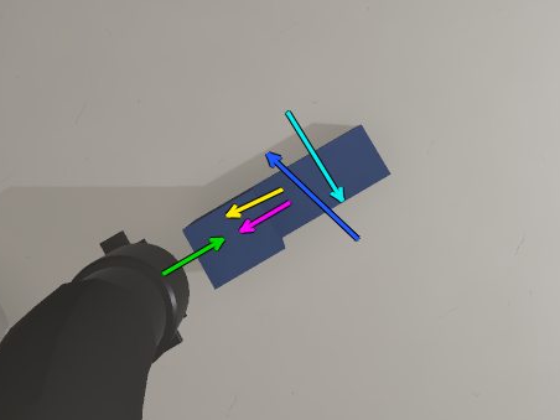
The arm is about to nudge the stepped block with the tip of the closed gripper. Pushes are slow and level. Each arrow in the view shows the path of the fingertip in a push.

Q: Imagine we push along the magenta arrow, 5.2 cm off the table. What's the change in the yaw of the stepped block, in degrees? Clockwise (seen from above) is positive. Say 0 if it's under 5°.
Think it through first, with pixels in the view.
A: The push goes from (288, 203) to (241, 230).
In the view, it goes mostly left.
The center of mass is at (263, 215).
The push's line passes through the center of mass.
Pushing left, through the center of mass, slides it with almost no turn.
Answer: 0
